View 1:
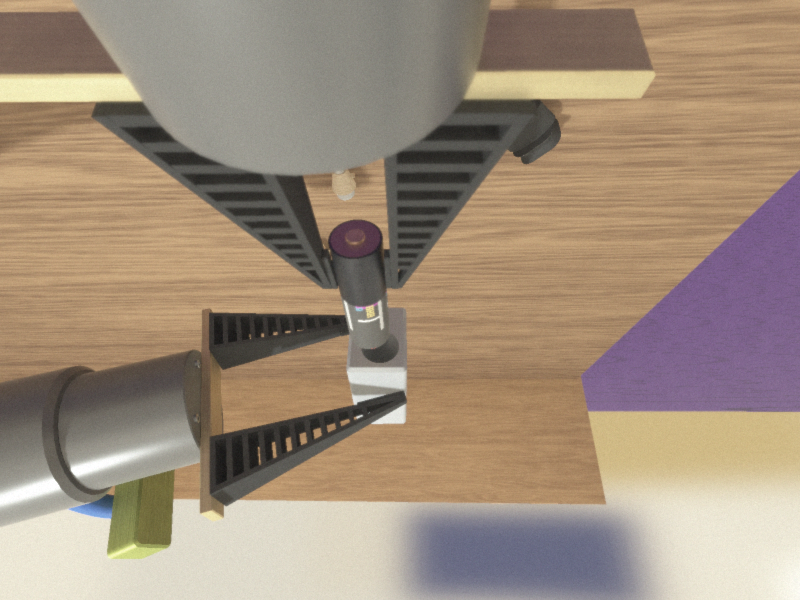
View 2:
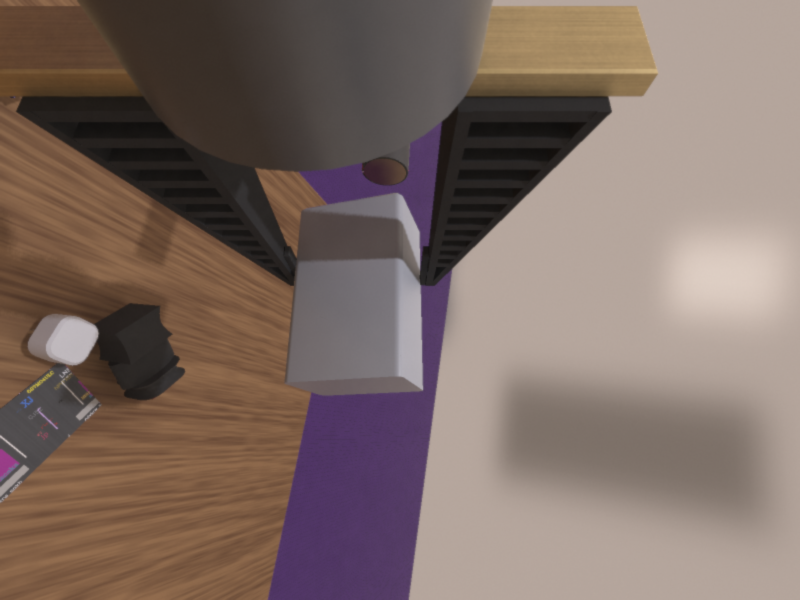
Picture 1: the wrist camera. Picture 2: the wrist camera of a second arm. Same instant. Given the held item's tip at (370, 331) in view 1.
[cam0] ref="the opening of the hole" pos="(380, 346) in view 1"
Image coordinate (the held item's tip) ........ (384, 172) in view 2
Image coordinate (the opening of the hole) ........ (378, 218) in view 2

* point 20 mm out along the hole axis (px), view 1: (378, 326)
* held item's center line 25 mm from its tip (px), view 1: (365, 304)
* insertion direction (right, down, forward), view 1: [0.00, 0.62, 0.78]
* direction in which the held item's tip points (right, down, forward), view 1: [0.02, 0.57, 0.82]
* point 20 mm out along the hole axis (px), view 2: (379, 181)
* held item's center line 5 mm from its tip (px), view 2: (385, 163)
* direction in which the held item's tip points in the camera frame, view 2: [-0.06, 0.94, -0.33]
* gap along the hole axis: 20.8 mm
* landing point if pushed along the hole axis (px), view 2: (384, 212)
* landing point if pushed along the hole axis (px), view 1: (372, 352)
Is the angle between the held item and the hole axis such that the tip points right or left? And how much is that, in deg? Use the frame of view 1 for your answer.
1 degree right
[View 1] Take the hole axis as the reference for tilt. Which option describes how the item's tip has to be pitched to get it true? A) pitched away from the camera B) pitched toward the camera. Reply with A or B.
B
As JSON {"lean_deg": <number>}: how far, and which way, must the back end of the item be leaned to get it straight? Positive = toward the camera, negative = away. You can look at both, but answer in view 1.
{"lean_deg": -4}
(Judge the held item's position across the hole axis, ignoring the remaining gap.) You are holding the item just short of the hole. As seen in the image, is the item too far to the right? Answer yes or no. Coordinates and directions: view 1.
No
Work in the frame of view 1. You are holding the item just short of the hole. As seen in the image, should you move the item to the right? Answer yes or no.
Yes
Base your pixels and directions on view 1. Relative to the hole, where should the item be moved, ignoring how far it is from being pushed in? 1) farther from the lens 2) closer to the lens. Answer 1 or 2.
1
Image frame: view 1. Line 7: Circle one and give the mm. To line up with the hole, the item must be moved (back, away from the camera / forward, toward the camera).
Back, away from the camera, 3.4 mm
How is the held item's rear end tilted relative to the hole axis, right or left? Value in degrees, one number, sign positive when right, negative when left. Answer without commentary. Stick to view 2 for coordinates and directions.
3
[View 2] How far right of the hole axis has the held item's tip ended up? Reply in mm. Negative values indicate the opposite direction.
2.3
